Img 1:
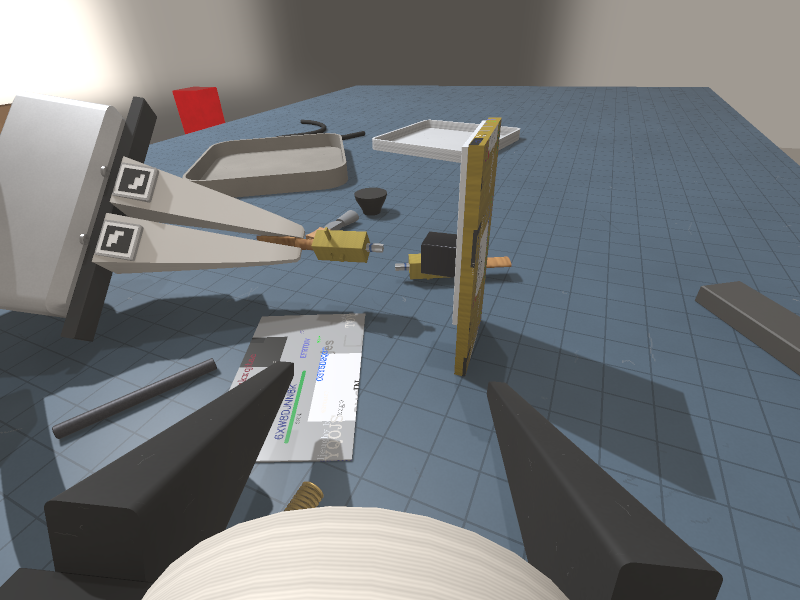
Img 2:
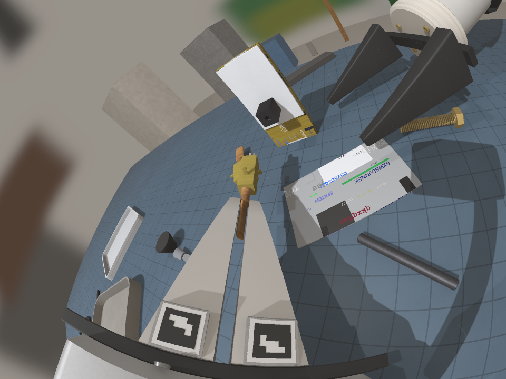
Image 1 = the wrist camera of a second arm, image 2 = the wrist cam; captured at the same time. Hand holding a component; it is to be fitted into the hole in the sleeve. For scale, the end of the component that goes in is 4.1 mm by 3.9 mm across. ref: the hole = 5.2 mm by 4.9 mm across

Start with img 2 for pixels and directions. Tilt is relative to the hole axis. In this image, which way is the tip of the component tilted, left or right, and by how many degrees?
Left, 5 degrees
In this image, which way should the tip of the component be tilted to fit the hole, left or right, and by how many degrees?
Right, 5 degrees
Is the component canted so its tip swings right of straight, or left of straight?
Left
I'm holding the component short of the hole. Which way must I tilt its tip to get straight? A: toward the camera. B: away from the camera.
A
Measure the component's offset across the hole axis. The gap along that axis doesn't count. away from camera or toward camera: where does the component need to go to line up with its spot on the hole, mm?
toward camera, 16.1 mm
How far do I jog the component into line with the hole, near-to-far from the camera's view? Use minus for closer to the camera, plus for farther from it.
-16.1 mm
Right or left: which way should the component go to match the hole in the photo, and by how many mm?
Right, 3.8 mm
